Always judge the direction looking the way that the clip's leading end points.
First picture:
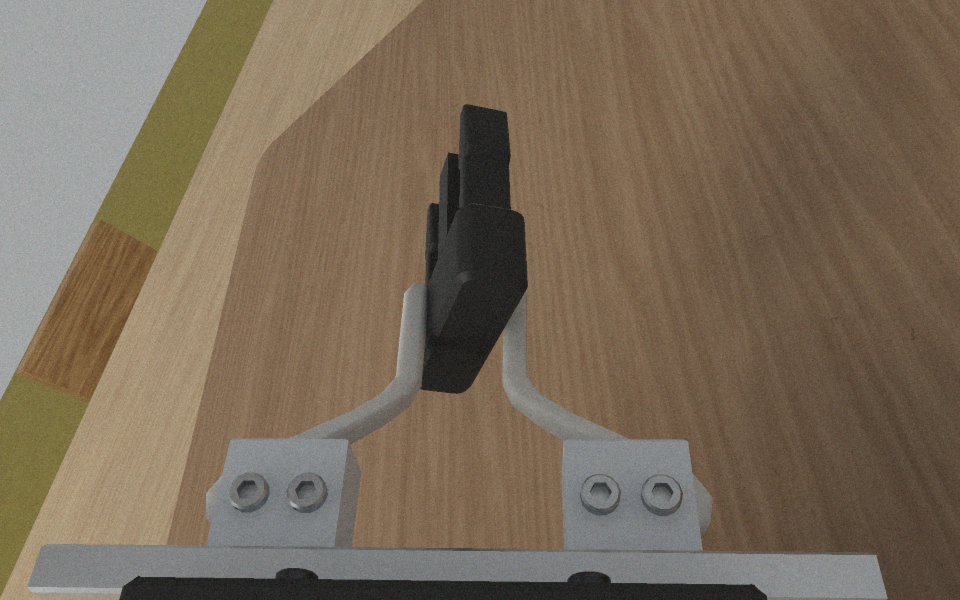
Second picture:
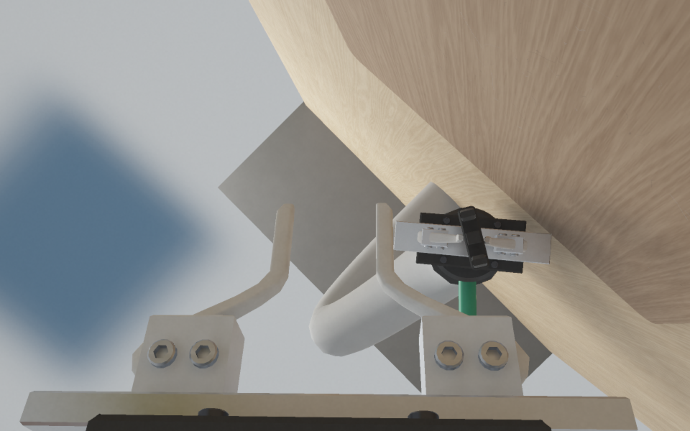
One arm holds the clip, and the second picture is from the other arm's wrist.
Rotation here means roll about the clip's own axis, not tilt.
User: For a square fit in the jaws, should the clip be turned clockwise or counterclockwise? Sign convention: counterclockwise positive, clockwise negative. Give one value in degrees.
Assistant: 18
